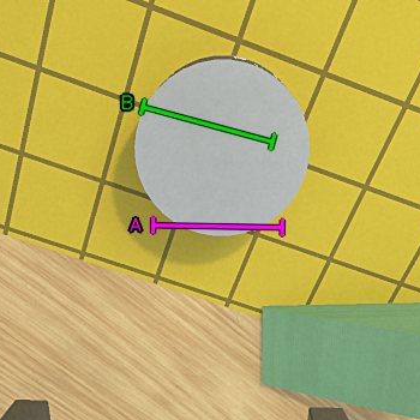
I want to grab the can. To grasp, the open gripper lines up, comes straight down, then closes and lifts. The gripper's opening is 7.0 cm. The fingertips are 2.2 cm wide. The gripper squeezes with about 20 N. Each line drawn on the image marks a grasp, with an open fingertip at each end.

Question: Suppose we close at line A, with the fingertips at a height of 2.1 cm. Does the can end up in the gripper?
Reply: No
